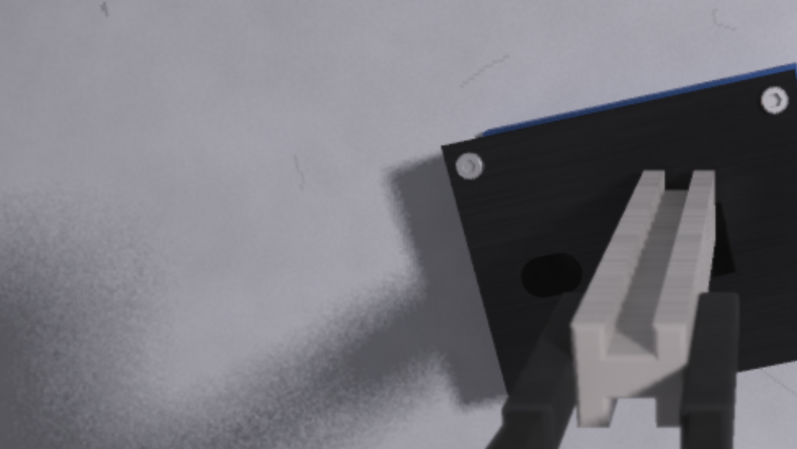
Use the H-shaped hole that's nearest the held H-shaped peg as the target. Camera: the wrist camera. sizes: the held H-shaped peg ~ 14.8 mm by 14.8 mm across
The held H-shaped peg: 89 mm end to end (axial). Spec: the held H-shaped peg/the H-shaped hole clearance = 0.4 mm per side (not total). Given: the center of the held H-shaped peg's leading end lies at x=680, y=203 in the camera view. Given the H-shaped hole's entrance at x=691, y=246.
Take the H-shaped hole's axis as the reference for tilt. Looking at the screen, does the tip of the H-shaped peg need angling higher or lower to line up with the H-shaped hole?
Lower
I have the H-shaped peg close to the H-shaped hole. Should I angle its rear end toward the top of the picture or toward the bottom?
Top
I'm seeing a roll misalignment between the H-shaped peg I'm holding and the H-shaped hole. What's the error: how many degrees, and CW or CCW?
12° CW
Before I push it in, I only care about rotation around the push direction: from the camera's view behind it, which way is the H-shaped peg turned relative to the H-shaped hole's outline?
Clockwise
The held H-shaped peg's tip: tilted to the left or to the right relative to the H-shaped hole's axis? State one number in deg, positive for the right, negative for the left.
-1
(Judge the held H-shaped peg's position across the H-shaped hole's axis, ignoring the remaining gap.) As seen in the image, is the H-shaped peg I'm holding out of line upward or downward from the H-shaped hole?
upward
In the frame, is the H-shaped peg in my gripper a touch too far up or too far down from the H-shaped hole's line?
up
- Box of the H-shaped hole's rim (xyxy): [650, 206, 732, 285]
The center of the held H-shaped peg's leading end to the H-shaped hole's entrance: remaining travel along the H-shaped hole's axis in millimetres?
Can't tell exactly when looking along the axis: about 0 to 23 mm. A look from the side would help.
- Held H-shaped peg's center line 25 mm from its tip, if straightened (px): x=667, y=219
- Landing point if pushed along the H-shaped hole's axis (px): x=681, y=201
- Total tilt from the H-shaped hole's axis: 8°
